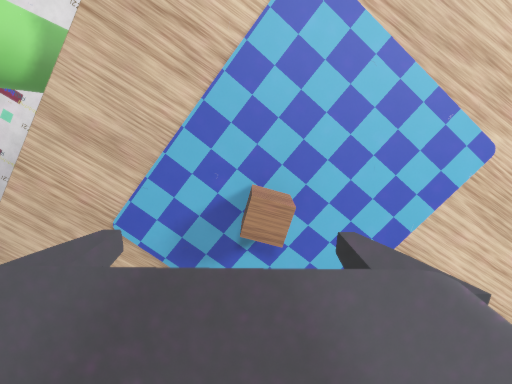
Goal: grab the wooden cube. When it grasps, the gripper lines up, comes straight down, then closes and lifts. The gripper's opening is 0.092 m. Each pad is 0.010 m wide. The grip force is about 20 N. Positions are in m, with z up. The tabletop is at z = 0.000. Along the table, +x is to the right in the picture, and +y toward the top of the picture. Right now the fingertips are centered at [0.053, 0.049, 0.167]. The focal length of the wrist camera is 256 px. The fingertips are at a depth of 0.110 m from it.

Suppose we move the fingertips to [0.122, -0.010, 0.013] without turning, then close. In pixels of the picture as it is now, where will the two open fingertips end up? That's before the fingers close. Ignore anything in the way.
[266, 225] and [352, 226]

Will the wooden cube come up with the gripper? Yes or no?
No
